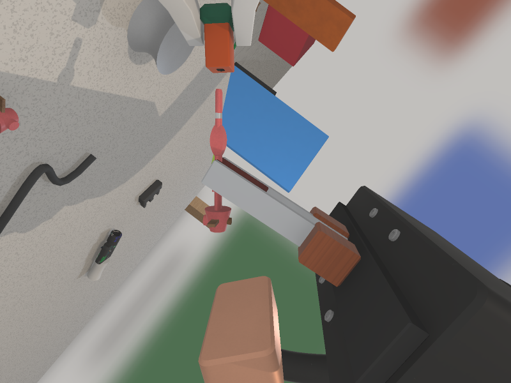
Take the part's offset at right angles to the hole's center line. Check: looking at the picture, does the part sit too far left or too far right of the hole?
Too far left

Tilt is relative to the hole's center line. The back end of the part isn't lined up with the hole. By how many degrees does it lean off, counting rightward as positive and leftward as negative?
-2°

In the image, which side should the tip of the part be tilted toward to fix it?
Left
